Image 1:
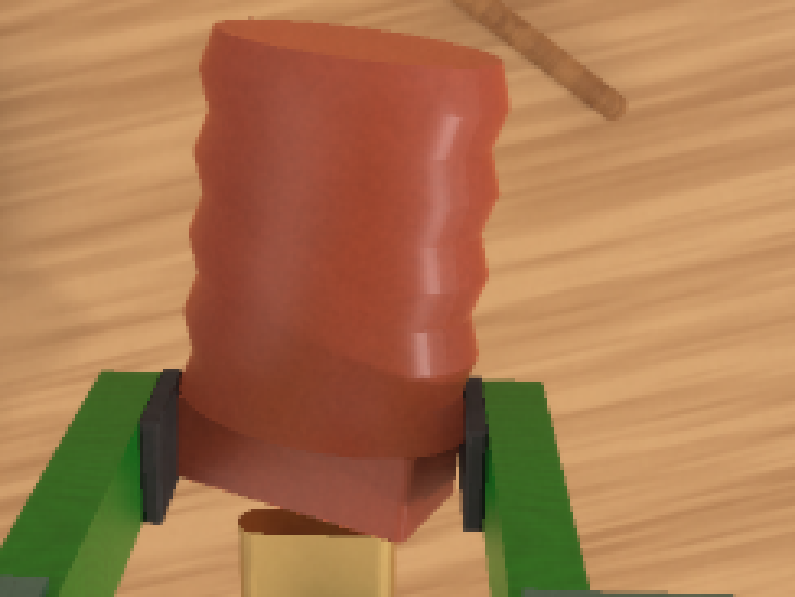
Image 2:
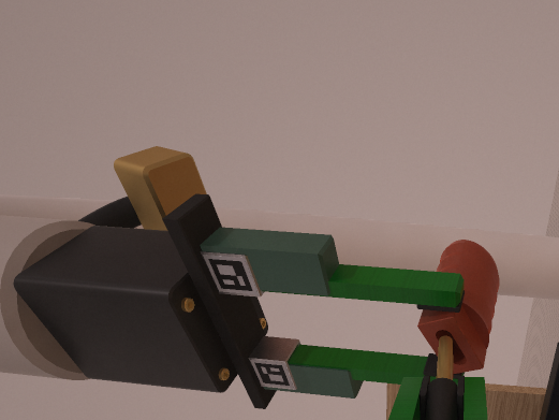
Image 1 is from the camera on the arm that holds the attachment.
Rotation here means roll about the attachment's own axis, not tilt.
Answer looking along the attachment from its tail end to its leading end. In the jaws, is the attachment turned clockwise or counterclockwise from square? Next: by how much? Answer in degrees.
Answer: 23° clockwise
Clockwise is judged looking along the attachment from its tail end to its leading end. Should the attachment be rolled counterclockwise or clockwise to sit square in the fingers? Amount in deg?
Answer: 23° counterclockwise
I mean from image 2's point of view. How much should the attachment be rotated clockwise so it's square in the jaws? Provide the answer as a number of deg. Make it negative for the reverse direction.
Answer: +23
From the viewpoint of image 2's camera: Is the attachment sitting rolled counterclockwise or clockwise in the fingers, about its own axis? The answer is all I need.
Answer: counterclockwise
